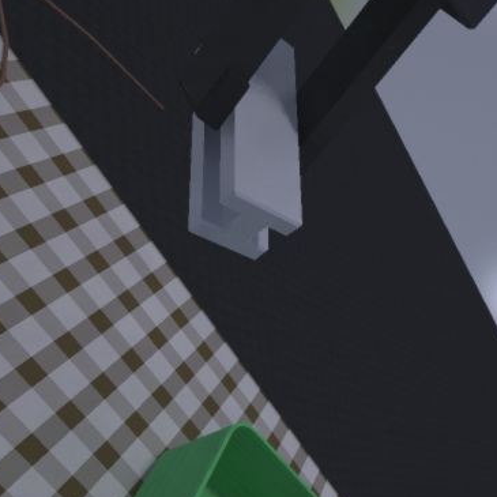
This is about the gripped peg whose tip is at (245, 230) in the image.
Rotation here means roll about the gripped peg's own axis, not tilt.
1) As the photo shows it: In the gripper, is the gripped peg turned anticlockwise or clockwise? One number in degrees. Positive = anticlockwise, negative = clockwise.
6
